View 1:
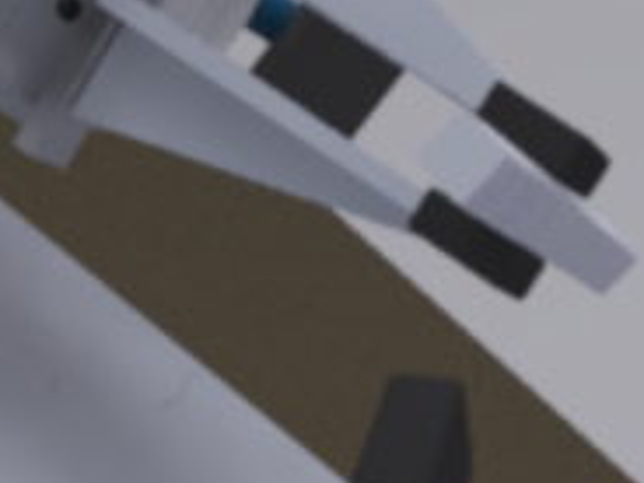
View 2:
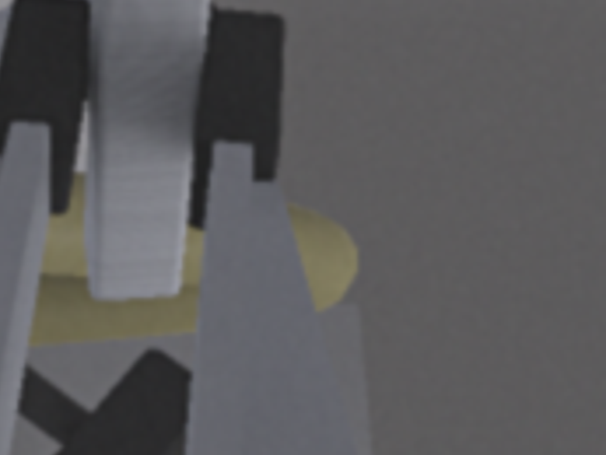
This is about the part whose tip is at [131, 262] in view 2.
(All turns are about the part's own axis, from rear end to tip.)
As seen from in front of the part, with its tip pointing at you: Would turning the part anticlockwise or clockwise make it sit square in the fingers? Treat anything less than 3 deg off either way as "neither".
anticlockwise
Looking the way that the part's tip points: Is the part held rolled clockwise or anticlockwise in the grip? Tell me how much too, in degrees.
anticlockwise, 12 deg
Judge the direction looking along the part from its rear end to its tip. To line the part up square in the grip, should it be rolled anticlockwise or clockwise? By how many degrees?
clockwise, 12 deg
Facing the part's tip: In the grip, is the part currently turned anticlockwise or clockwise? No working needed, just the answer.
clockwise
